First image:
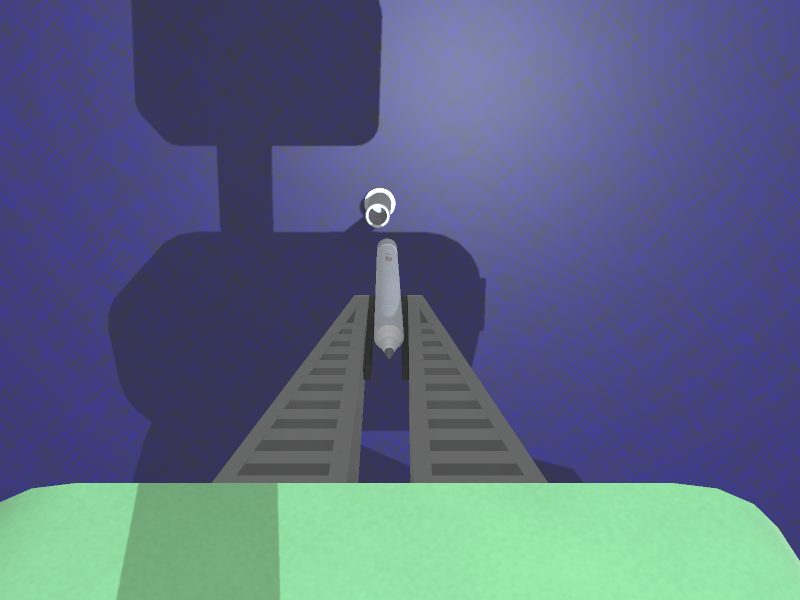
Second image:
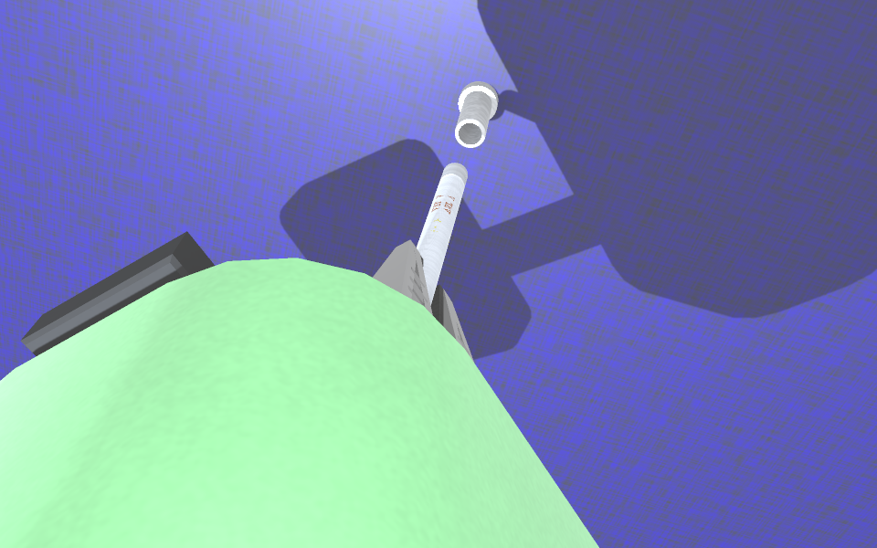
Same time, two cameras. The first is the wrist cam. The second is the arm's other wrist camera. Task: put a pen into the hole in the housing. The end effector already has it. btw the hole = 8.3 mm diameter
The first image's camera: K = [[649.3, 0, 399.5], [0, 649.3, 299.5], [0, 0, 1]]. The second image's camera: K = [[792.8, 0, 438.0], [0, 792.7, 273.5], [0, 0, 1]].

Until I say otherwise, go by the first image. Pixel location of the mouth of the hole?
[377, 215]
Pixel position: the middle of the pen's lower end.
[387, 247]
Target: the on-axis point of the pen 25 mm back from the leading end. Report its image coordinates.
[387, 266]
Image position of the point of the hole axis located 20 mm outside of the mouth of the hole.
[375, 225]
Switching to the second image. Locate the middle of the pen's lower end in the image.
[455, 172]
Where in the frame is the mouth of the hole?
[470, 134]
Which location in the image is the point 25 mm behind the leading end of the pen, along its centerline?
[443, 210]
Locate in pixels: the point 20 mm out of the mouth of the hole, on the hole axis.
[463, 158]
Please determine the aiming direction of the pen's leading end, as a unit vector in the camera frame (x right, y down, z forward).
[0.15, -0.52, 0.84]
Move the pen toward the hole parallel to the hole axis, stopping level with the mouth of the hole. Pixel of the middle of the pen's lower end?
[470, 118]
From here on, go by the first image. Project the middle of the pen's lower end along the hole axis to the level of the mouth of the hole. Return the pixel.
[389, 222]
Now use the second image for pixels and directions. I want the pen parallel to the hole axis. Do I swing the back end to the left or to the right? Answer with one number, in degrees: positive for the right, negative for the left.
1.1
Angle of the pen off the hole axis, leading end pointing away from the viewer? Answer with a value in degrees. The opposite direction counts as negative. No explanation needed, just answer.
1.2
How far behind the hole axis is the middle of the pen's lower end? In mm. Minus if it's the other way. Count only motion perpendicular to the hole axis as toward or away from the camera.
-5.8
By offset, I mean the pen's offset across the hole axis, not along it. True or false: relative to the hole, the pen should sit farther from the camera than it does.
True
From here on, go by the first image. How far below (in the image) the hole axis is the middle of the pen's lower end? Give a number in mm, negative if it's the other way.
3.1
